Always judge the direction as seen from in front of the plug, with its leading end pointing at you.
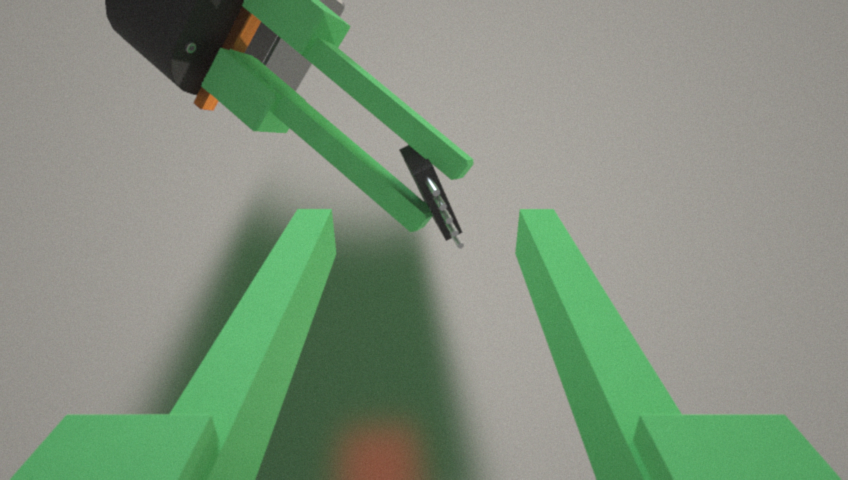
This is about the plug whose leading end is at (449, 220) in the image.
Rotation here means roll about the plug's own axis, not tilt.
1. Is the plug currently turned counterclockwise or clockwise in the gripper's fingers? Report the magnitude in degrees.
clockwise, 30 deg
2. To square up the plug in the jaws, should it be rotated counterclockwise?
yes
